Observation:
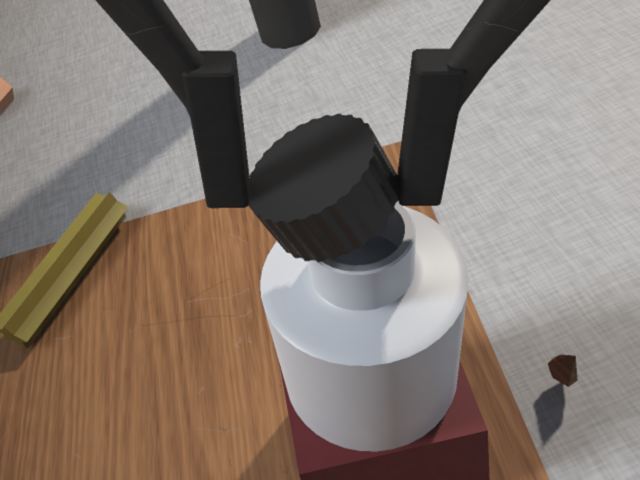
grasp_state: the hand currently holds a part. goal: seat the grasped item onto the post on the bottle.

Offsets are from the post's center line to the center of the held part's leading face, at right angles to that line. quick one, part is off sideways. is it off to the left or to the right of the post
to the left

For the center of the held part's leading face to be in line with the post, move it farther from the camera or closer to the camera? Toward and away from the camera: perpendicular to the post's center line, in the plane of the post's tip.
Closer

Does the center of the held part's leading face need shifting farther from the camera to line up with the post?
No

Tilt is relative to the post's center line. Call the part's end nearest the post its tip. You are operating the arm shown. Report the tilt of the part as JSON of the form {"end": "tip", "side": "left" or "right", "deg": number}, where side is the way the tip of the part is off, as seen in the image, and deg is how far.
{"end": "tip", "side": "right", "deg": 20.9}

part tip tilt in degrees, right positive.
20.9

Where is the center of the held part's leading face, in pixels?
[336, 206]

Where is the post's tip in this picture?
[358, 229]

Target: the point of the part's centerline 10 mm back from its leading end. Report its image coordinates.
[317, 179]

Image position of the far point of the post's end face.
[354, 192]

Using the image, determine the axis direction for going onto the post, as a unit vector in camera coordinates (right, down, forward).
[0.10, 0.66, 0.75]

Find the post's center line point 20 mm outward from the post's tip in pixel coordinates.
[354, 170]

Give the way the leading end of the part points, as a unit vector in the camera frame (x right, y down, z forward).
[0.45, 0.60, 0.66]

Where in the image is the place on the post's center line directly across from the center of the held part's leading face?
[357, 208]

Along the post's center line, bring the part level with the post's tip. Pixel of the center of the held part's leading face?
[338, 227]

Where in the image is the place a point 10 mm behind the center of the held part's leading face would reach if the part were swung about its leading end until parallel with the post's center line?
[332, 176]

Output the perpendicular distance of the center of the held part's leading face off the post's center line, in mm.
5.1 mm
